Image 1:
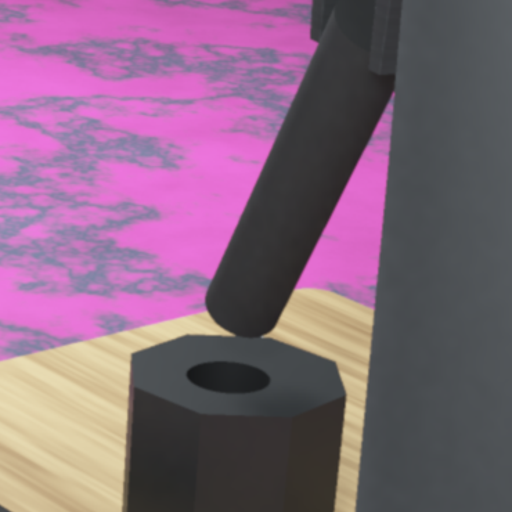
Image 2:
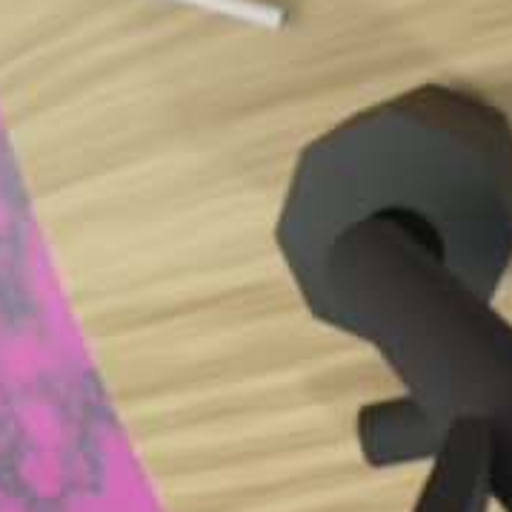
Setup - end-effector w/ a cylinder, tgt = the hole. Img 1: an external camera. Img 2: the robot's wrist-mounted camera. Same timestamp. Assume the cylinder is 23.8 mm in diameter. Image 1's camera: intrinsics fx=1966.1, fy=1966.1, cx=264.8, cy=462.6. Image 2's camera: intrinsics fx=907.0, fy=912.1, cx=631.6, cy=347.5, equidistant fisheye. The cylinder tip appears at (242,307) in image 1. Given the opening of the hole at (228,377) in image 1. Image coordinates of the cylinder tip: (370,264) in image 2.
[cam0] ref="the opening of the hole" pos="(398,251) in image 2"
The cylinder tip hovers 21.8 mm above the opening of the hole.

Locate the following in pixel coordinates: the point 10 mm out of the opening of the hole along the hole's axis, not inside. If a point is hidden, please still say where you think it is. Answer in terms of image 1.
(230,347)

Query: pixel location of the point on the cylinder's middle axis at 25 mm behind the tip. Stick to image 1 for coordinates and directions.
(267,254)

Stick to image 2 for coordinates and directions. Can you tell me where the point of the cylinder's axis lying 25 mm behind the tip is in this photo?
(401,297)

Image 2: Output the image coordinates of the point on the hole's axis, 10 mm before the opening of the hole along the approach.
(390,263)

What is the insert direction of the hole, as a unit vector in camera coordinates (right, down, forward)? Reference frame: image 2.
[-0.01, -0.41, 0.91]

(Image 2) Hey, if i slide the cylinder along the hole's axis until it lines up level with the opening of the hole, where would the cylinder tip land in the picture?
(390,237)

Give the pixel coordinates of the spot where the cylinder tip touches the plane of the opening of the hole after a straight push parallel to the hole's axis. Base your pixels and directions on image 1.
(236,373)

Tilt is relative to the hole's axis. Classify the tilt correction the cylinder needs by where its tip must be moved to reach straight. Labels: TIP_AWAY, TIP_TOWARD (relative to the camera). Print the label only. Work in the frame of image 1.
TIP_TOWARD

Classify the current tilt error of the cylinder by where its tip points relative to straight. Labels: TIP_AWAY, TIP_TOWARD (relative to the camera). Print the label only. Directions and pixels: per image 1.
TIP_AWAY

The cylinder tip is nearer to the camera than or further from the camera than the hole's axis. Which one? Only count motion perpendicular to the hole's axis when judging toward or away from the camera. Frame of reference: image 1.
Further

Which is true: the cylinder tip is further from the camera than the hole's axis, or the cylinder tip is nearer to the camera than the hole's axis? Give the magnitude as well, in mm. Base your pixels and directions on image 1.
Further, 3.8 mm

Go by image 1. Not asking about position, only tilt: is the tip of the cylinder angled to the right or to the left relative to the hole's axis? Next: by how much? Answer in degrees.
Left, 14.2°

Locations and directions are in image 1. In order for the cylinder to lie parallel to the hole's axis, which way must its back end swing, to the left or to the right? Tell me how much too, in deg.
Left, 14.2°
